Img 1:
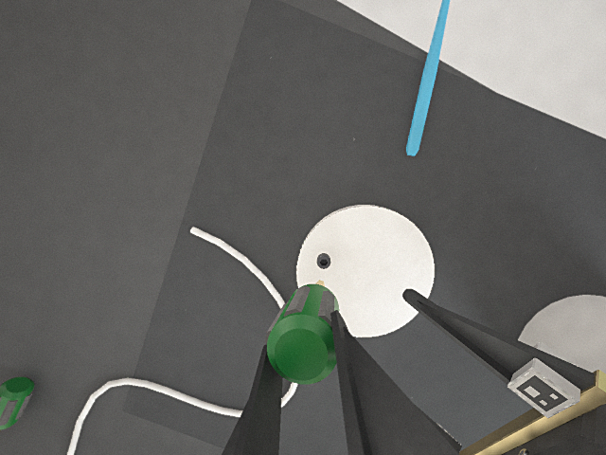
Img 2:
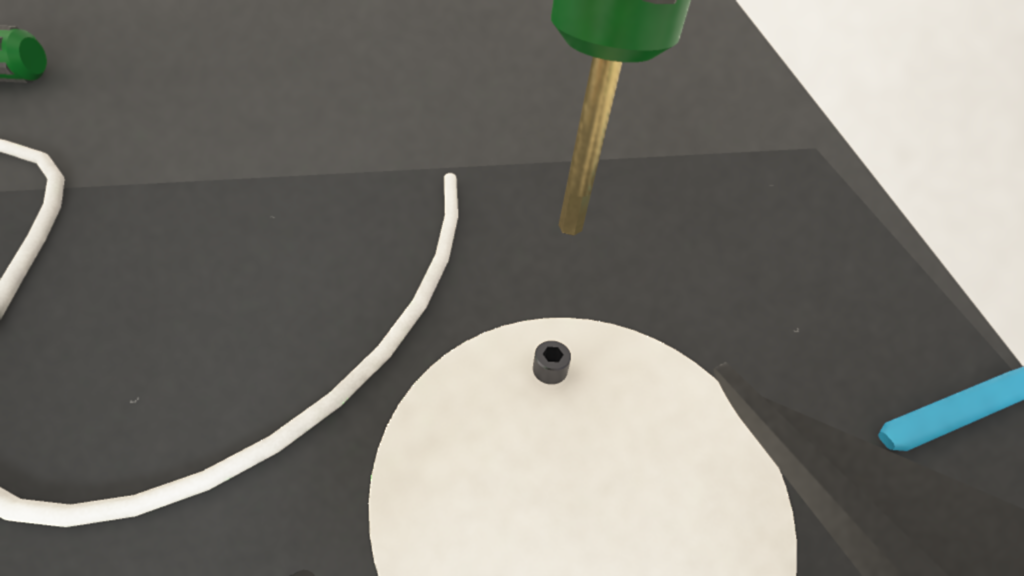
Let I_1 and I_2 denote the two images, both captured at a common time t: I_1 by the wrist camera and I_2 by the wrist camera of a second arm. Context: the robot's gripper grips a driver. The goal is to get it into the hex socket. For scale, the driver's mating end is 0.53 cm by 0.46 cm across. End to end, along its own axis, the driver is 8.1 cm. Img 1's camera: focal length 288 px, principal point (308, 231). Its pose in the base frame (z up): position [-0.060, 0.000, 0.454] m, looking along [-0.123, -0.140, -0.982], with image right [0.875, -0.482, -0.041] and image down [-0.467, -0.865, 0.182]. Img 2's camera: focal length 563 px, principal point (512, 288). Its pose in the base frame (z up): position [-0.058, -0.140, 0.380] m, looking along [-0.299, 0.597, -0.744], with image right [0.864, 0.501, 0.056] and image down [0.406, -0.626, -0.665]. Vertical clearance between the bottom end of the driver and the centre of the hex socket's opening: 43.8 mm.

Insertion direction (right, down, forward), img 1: [0.04, -0.18, 0.98]
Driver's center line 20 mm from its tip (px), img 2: (588, 145)
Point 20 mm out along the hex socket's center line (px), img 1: (324, 271)

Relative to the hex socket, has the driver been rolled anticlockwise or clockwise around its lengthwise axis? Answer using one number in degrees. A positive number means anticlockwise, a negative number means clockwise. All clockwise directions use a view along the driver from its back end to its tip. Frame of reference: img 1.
-16.9

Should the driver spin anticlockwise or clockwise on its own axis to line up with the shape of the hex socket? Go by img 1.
Anticlockwise
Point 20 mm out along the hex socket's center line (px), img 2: (562, 307)
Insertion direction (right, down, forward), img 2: [-0.06, 0.67, 0.74]
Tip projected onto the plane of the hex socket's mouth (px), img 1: (320, 262)
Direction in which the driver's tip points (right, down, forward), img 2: [-0.11, 0.74, 0.66]
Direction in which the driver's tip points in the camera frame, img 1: [0.11, -0.07, 0.99]
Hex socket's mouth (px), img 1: (323, 262)

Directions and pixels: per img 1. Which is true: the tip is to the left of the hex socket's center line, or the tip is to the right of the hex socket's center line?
Left
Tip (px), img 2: (569, 229)
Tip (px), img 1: (320, 284)
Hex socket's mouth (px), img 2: (553, 354)

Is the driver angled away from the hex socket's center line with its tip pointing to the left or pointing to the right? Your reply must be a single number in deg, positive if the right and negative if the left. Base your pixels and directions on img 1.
3.9

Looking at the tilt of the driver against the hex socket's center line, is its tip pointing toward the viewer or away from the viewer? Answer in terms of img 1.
Away

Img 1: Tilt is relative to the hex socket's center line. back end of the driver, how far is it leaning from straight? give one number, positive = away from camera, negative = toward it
-6.4°
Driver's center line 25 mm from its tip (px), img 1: (316, 297)
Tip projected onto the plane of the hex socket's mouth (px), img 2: (548, 347)
